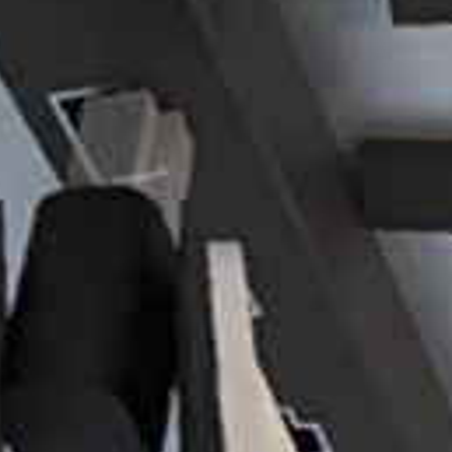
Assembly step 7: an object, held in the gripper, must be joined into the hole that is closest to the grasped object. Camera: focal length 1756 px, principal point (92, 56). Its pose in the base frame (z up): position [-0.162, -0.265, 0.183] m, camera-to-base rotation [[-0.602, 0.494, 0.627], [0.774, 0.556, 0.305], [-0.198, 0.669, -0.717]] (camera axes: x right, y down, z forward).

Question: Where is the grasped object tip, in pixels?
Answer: (134, 134)
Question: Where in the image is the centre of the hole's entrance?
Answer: (109, 135)
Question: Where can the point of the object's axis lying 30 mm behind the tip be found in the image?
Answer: (89, 371)
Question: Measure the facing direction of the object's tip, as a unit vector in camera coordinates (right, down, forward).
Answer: [0.15, -0.66, 0.74]
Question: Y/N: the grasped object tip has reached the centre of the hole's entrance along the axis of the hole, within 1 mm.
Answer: yes
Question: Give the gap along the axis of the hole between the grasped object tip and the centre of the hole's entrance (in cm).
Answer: 0.05 cm
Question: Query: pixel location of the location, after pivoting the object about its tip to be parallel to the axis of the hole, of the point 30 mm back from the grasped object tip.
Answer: (72, 374)
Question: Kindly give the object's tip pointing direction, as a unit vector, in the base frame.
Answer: [0.05, -0.02, -1.00]
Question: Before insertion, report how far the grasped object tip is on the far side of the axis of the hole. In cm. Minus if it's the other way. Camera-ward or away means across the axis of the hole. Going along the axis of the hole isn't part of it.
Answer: -0.16
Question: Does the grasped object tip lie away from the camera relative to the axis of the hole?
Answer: no
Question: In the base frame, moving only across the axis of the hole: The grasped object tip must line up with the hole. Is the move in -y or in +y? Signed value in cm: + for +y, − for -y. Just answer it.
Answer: -0.13
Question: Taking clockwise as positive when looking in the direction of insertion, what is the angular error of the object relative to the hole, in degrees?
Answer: 5°
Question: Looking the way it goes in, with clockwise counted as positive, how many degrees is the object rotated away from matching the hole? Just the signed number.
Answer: +5
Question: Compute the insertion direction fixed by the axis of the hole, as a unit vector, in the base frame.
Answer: [0.00, 0.00, -1.00]
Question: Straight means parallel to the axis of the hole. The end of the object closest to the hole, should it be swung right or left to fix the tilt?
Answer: It should be swung right.
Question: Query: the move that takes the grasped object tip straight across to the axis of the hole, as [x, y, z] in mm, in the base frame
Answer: [2.6, -1.3, 0.0]
